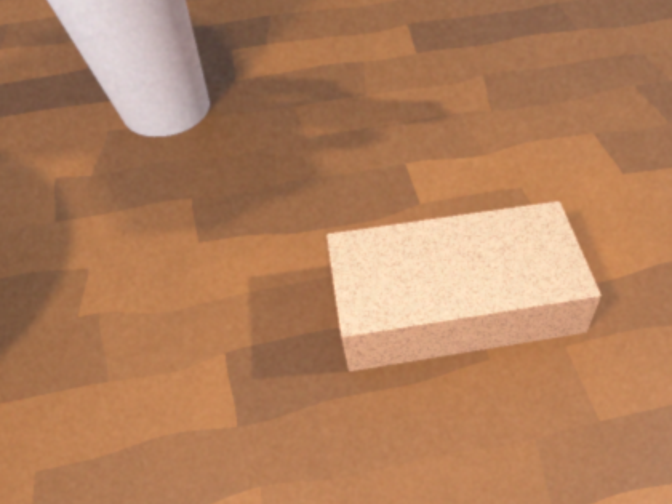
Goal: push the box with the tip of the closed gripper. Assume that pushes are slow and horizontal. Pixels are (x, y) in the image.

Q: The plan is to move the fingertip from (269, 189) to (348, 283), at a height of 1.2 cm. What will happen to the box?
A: It slides, and turns counterclockwise by about 20° (seen from above).
